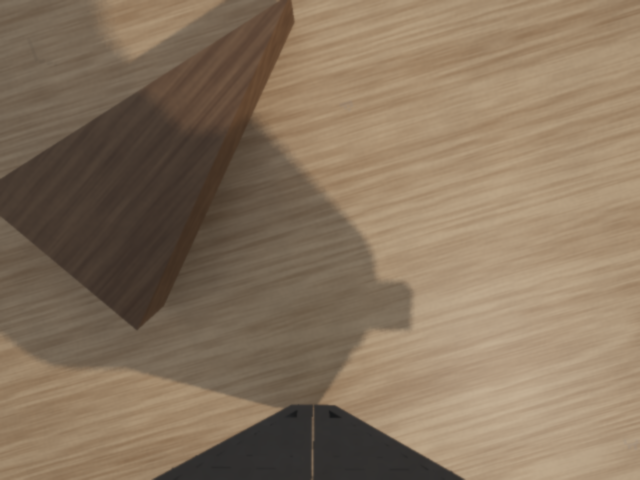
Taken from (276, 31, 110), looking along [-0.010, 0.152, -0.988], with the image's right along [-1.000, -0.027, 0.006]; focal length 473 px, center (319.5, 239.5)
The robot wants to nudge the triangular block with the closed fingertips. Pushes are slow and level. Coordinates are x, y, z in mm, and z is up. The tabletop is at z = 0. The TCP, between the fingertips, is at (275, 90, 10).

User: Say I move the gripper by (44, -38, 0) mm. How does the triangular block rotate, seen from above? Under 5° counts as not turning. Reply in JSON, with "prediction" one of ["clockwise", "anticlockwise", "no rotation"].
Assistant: {"prediction": "clockwise"}
